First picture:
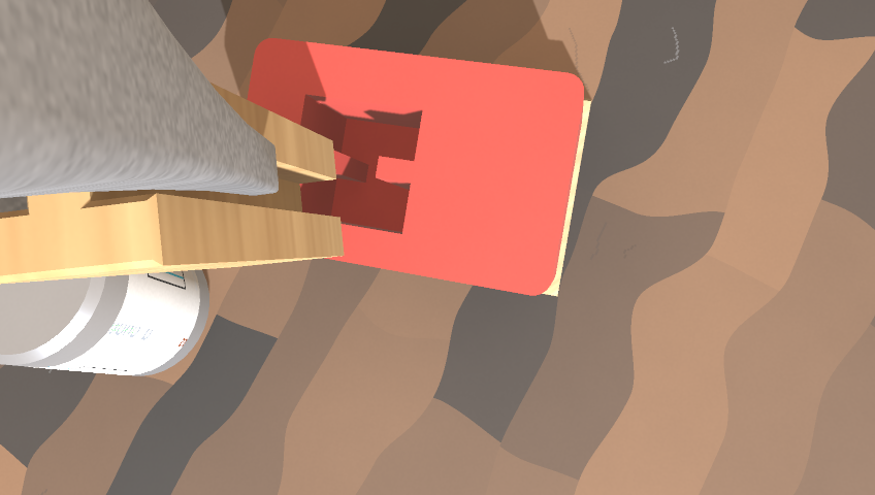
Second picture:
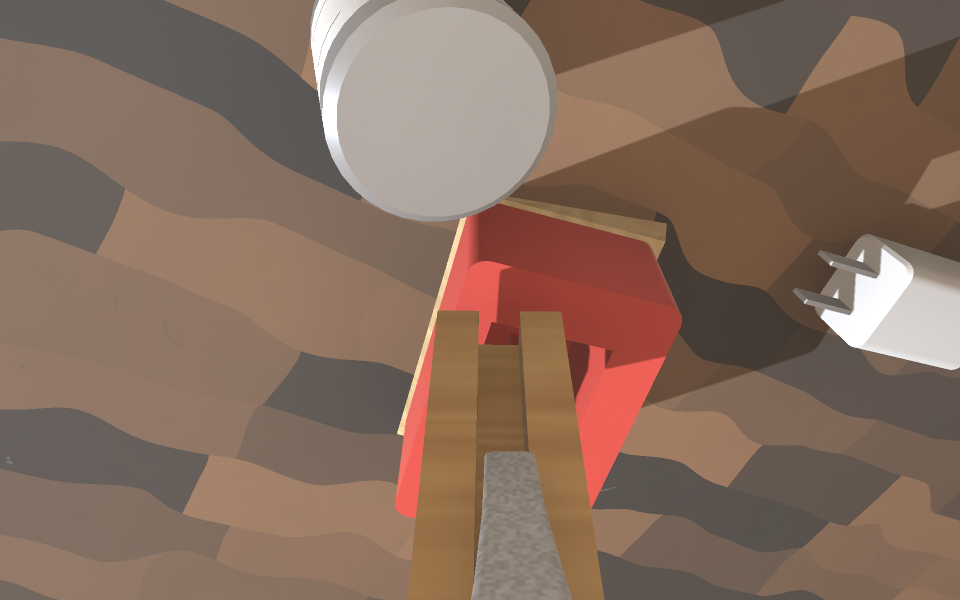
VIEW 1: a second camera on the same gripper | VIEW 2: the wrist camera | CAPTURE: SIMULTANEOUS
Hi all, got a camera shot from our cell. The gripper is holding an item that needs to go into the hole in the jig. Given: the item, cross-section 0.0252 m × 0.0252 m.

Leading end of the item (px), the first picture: [285, 204]
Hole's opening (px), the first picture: [353, 163]
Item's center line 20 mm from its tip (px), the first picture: [246, 199]
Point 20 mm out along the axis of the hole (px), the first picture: [322, 151]
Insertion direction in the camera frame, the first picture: [0.19, 0.00, 0.98]
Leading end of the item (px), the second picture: [498, 358]
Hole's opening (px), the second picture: [533, 385]
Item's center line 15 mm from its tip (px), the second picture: [498, 404]
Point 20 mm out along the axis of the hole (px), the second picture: [539, 443]
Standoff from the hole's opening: 8.8 mm
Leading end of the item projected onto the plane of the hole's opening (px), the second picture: [497, 335]
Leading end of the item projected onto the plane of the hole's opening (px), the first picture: [300, 207]

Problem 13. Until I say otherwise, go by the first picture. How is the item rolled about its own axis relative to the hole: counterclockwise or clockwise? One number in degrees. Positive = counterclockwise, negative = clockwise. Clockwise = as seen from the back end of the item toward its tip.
15

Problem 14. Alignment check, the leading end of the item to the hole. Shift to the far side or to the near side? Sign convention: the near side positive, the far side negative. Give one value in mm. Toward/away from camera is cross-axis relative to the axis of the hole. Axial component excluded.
9.8

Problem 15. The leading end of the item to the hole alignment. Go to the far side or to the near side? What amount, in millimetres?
9.8 mm to the near side

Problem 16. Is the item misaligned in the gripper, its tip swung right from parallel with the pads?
No

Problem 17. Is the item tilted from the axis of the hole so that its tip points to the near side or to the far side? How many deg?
2° to the far side

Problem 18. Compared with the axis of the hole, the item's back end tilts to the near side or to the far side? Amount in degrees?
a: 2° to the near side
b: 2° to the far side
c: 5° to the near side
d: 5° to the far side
a

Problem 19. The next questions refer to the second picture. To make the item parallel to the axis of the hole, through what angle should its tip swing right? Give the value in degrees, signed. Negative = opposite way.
-1
